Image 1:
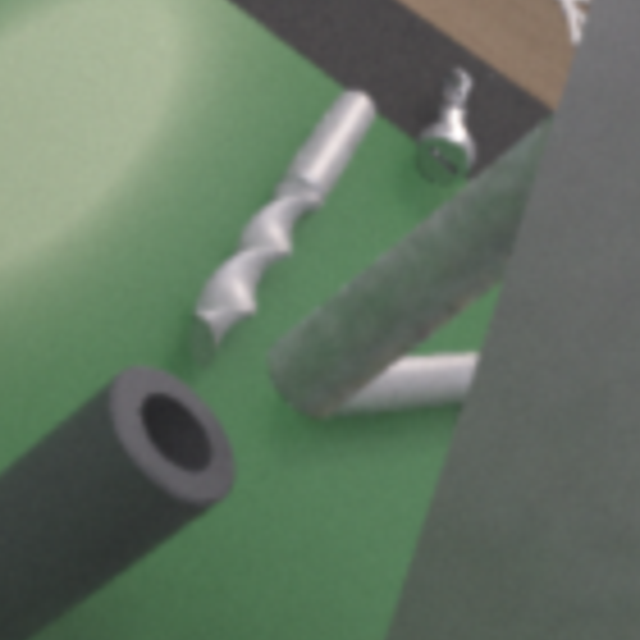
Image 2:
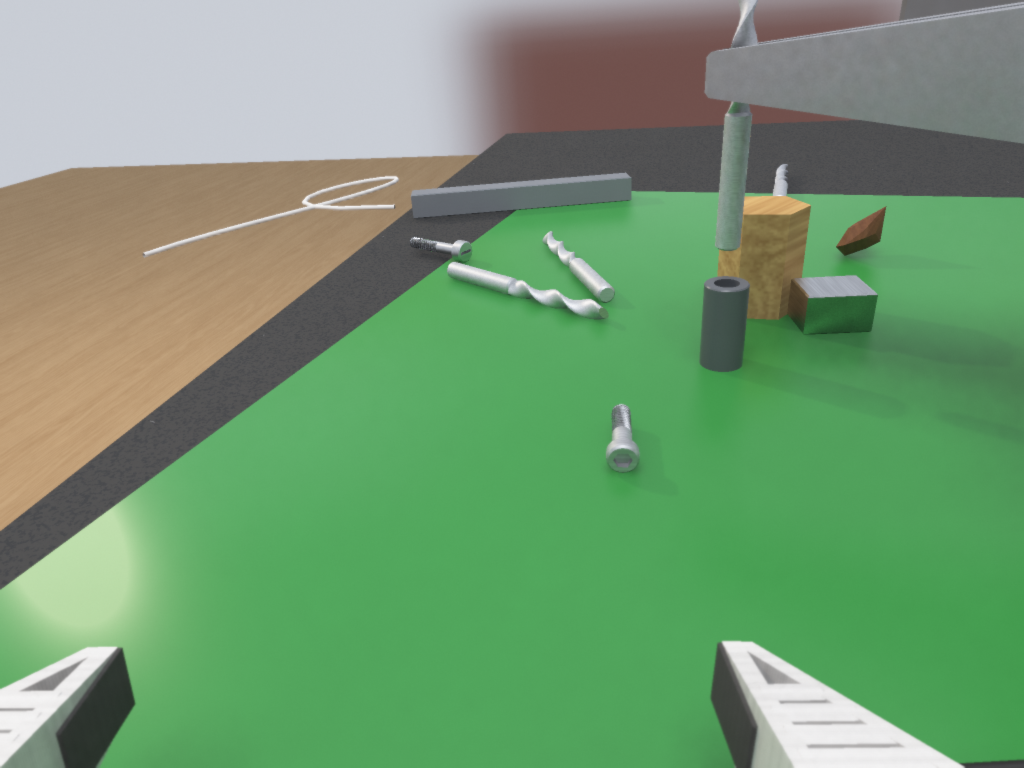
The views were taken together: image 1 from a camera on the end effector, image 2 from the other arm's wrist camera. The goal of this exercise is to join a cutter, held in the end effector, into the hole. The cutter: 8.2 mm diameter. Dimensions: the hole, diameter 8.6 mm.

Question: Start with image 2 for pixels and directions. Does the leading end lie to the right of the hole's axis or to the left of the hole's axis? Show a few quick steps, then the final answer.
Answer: Leading end at (727, 248), hole at (726, 283)
Gap along the axis ≈ 10.8 mm
Pushed straight in, it lands at (725, 278)
Its miss has a component of 2.3 px to the left
Scale that way ≈ 3.02 px/mm
Offset = 2.3 / 3.02 = 0.8 mm
Answer: Left
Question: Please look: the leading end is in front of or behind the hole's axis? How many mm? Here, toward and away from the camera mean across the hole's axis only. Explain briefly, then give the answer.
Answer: Image 2: leading end at (727, 248), hole at (726, 283)
Image 1: leading end at (294, 384), hole at (176, 432)
Let g be the gap along the axis, d the offset away from image 2's camera, and s the offset to the right in image 2
s ≈ -0.8 mm
In image 2 it looks 11.9 mm out along the axis: 0.94 g + 0.34 d = 11.9
In image 1 it looks 3.3 mm across the axis (down is positive): 0.76 d + 0.65 s = 3.3
Solving: g = 10.8 mm, d = 5.0 mm
Answer: 5.0 mm behind
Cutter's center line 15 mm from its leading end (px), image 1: (411, 291)
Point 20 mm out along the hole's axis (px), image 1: (327, 312)
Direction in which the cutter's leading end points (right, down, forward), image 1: [-0.72, 0.64, 0.27]
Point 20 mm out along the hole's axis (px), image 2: (731, 225)
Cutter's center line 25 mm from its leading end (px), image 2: (733, 173)
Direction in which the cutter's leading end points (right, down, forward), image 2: [0.06, 0.88, 0.48]
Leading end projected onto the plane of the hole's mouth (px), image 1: (216, 445)
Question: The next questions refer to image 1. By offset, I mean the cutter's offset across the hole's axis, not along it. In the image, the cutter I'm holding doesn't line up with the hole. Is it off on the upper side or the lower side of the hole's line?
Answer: lower
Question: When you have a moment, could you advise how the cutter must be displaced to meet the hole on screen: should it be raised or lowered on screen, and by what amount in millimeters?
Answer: Raised, 3.2 mm
